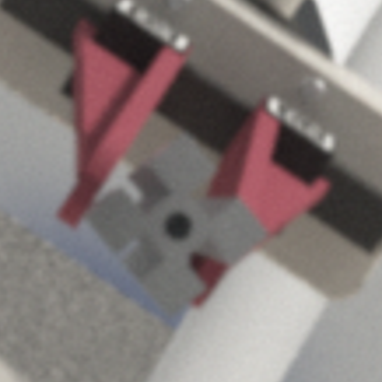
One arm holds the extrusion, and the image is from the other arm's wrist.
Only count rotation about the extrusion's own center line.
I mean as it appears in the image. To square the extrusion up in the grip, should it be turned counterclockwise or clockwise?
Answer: Counterclockwise
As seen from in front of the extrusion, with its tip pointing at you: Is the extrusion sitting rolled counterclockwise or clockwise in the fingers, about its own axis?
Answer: Clockwise
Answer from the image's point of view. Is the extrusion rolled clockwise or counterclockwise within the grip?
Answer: Clockwise
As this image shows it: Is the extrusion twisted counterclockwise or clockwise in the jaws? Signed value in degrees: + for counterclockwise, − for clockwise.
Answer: -17
